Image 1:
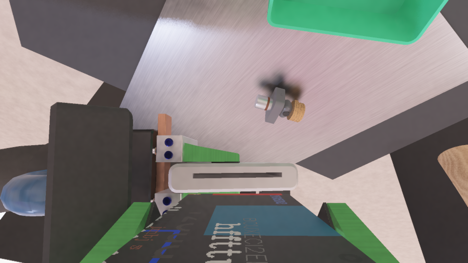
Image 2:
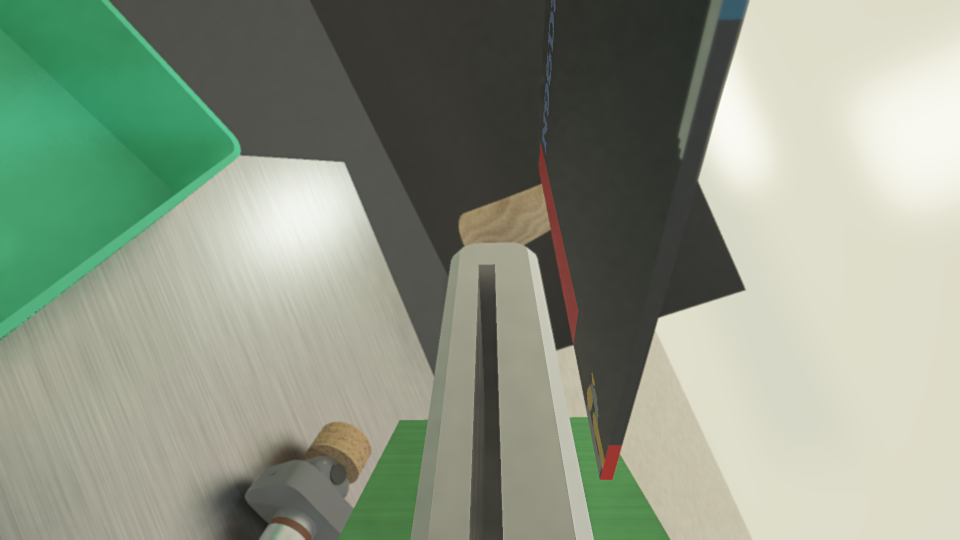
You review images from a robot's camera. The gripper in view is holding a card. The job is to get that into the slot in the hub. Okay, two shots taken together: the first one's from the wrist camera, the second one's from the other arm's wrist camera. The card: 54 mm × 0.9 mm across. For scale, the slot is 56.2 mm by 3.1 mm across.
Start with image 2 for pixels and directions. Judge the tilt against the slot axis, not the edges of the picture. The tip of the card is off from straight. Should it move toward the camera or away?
toward
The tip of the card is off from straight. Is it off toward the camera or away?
away
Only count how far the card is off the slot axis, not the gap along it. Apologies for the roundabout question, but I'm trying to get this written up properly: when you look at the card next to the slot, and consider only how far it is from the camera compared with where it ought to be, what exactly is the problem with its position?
It's too close to the camera
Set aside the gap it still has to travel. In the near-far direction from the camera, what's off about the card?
It's too near the camera.
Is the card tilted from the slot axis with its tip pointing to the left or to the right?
left
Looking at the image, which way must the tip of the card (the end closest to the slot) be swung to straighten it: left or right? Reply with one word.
right
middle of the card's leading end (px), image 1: [238, 194]
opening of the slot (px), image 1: [238, 175]
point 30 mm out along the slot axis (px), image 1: [248, 179]
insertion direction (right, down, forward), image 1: [-0.15, 0.12, 0.98]
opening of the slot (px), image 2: [486, 357]
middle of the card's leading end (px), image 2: [560, 259]
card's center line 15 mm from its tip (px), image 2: [572, 135]
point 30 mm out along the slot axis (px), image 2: [478, 140]
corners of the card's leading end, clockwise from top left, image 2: [537, 163], [543, 163], [608, 463], [596, 463]
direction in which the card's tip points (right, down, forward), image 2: [0.02, 0.79, 0.61]
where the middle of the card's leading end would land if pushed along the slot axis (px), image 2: [554, 370]
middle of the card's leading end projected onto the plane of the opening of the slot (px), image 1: [234, 190]
